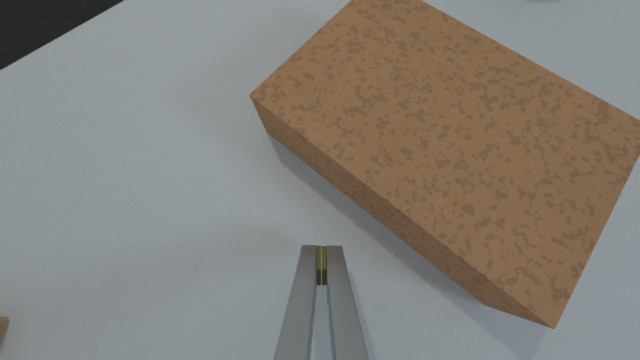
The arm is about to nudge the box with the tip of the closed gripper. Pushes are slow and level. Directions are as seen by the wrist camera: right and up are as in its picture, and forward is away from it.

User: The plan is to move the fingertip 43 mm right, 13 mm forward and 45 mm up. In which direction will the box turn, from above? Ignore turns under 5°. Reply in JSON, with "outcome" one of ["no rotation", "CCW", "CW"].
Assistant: {"outcome": "no rotation"}
